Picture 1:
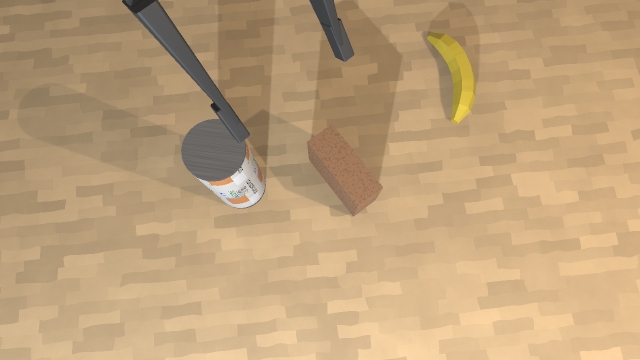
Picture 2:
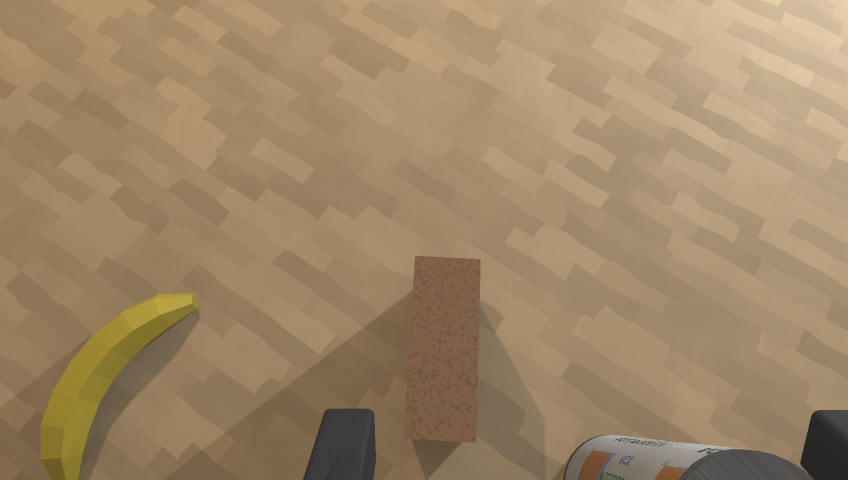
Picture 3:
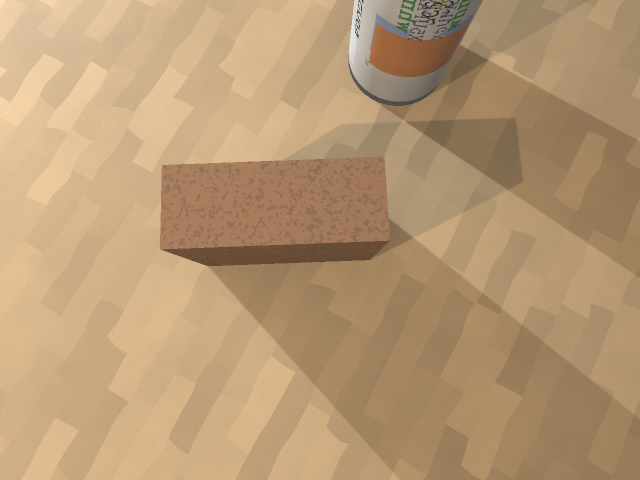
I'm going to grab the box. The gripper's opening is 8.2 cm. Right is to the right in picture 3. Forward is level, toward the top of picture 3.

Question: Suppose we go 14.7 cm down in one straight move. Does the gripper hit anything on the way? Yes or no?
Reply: Yes
